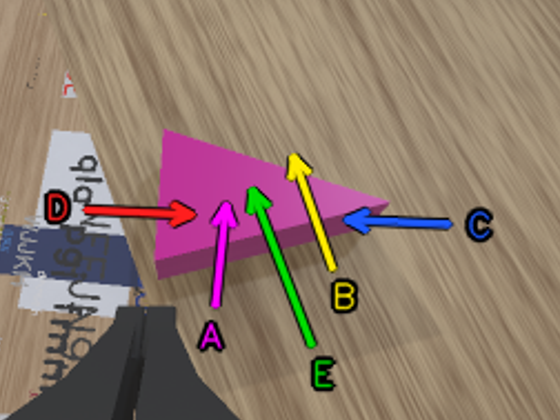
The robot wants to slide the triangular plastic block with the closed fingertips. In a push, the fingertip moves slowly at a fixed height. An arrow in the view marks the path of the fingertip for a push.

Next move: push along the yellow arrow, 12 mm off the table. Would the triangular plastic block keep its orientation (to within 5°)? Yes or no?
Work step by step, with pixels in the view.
The push goes from (332, 268) to (293, 157).
In the view, it goes mostly up.
The center of mass is at (232, 208). Projected to the push's height, it's at (231, 213).
The push's line passes right of the center of mass.
Pushing up, right of the center of mass, turns it counterclockwise.
Answer: No
